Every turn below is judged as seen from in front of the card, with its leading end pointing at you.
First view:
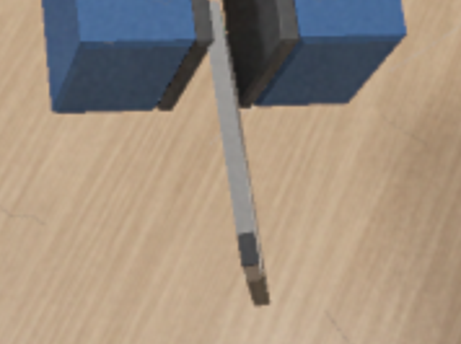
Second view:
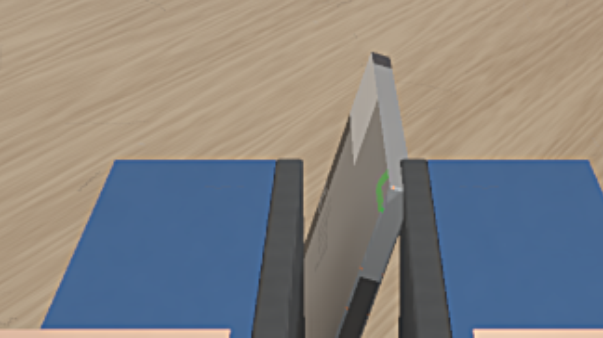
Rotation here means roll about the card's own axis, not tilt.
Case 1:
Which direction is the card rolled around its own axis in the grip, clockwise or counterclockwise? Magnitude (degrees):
18° counterclockwise

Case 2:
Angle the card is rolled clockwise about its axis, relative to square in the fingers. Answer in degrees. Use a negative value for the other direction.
-18
